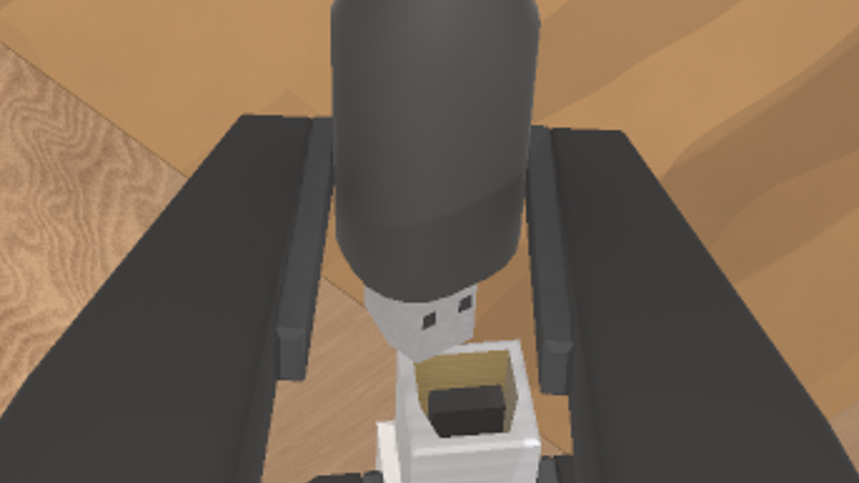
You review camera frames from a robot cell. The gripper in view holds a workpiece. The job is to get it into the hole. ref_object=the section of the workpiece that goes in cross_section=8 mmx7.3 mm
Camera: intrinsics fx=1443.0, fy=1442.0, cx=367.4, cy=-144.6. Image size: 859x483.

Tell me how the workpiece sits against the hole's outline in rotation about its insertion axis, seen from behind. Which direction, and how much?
Counterclockwise, 23 degrees
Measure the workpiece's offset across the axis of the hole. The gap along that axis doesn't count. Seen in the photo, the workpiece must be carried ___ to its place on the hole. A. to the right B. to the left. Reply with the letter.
A
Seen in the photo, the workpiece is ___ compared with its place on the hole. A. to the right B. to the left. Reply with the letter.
B
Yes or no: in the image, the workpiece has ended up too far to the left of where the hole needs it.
Yes
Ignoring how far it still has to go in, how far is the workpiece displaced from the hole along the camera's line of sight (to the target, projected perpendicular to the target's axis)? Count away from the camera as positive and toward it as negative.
+4.6 mm
